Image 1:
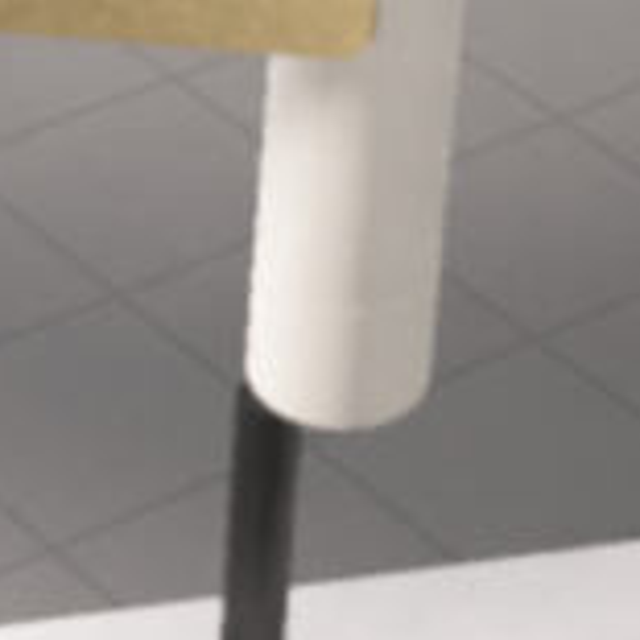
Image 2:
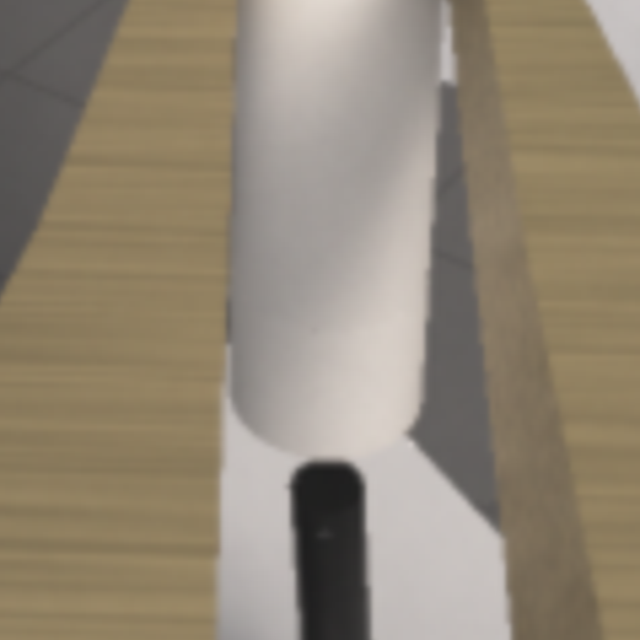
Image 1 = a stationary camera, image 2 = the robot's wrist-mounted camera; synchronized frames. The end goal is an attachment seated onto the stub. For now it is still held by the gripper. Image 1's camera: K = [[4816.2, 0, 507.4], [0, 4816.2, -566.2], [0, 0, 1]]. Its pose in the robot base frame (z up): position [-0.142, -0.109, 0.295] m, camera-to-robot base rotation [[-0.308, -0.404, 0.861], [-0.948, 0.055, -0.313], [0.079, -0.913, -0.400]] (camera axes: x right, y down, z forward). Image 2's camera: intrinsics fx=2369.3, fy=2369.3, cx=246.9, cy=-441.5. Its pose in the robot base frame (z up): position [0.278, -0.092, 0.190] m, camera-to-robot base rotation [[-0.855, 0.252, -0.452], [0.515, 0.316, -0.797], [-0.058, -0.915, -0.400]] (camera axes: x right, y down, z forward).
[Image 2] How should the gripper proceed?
Tilt the attachment's tail end 4.4° left, pivoting on its leading end. Move the attachment 0.0062 m toward the camera. Then guide it straight on.
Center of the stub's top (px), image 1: (270, 395)
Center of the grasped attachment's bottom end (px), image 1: (338, 371)
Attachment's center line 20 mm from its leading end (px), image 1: (353, 191)
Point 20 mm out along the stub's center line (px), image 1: (283, 206)
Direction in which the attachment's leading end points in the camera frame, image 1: [-0.08, 0.88, 0.47]
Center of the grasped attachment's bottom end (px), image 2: (325, 392)
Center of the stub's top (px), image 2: (326, 485)
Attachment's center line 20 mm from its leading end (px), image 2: (332, 197)
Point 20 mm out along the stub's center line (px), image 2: (315, 293)
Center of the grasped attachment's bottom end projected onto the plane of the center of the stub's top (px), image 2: (327, 430)
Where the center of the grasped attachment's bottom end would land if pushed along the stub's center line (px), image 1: (335, 410)
